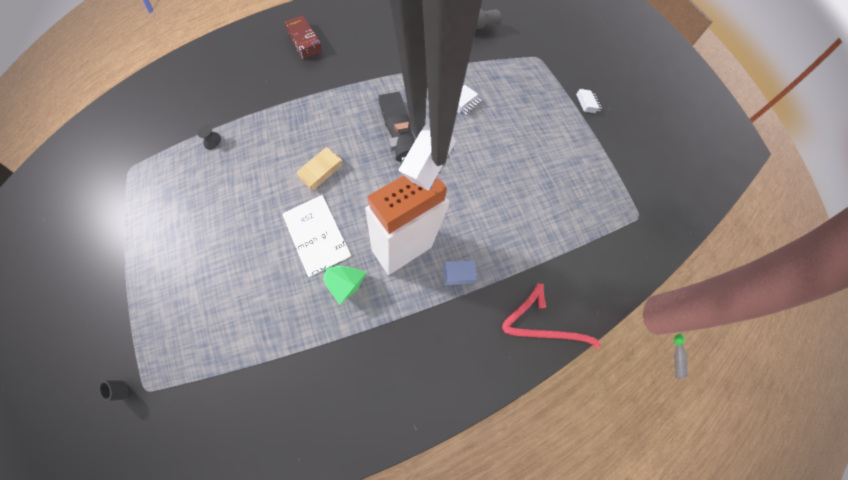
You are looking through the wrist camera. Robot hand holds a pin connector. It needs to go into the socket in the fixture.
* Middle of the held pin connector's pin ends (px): (438, 167)
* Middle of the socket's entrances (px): (407, 191)
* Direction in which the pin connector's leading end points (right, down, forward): [0.32, 0.16, 0.93]
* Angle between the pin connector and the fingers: 24 degrees
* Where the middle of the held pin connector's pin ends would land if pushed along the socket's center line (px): (437, 178)
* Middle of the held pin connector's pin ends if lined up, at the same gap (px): (407, 180)
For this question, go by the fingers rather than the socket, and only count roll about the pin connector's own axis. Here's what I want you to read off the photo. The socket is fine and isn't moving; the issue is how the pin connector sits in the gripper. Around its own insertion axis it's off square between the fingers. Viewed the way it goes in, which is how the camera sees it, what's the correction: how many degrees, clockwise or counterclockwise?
28 degrees clockwise
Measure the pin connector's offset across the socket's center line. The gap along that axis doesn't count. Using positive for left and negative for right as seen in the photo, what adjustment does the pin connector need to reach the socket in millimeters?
+17.2 mm
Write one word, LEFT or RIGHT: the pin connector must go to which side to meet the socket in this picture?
LEFT
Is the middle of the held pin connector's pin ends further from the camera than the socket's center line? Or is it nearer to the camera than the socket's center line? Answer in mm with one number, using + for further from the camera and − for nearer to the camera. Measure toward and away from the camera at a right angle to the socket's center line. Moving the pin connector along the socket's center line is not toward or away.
10.4
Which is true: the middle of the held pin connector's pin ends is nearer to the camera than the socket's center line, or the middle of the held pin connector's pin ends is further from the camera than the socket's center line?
Further
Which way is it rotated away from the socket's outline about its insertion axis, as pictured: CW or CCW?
CCW
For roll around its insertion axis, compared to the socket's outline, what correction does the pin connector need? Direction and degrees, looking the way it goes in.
Clockwise 22°
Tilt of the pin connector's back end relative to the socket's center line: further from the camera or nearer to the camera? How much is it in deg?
Nearer, 16 degrees
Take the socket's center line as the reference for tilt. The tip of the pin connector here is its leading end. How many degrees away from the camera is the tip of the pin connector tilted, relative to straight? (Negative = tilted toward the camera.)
16°
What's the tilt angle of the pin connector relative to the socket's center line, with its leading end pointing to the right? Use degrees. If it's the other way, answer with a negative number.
21
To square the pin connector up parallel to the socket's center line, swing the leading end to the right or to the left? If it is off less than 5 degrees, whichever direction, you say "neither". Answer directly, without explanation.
Left
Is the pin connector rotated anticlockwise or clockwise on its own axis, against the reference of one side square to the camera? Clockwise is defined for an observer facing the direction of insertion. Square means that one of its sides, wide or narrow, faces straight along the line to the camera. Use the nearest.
Anticlockwise
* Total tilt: 26 degrees
